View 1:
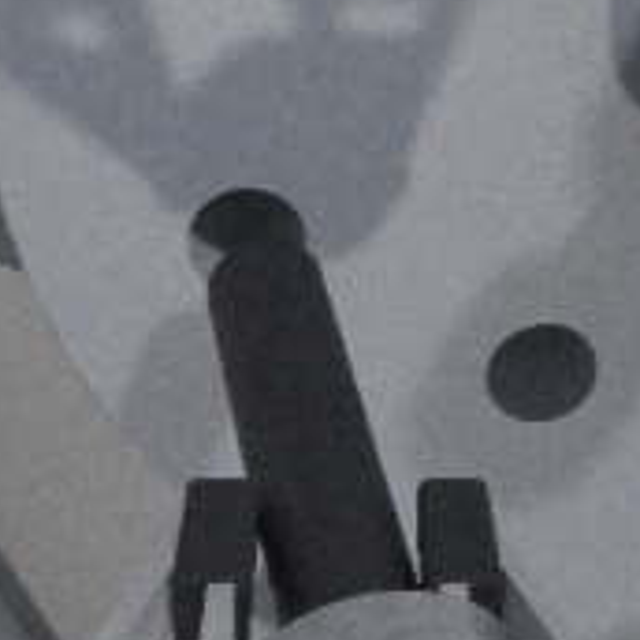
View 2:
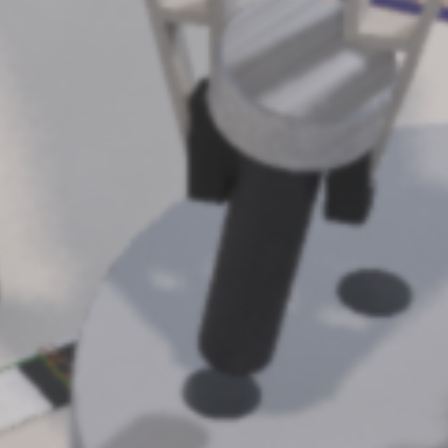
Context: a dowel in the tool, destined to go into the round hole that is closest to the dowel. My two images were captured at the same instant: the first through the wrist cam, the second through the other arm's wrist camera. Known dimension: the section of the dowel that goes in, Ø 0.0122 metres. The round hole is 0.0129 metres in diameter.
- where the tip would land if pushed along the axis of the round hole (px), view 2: (230, 395)

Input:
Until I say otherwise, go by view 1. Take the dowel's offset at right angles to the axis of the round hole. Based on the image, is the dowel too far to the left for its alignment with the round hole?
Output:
No

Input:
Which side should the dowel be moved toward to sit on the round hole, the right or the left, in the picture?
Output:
left

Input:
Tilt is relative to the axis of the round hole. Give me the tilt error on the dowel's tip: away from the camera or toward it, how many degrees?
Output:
Toward the camera, 10°

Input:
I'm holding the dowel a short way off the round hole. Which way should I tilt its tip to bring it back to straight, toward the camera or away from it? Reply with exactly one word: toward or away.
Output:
away
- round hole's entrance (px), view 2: (221, 393)
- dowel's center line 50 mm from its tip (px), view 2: (292, 119)
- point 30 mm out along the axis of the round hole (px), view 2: (237, 243)
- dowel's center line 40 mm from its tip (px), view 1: (341, 576)
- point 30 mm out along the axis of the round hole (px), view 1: (257, 389)
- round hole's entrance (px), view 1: (247, 243)
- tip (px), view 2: (235, 345)
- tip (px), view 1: (264, 288)

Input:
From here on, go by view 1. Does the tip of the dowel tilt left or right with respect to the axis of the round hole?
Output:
left
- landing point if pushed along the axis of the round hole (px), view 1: (261, 242)
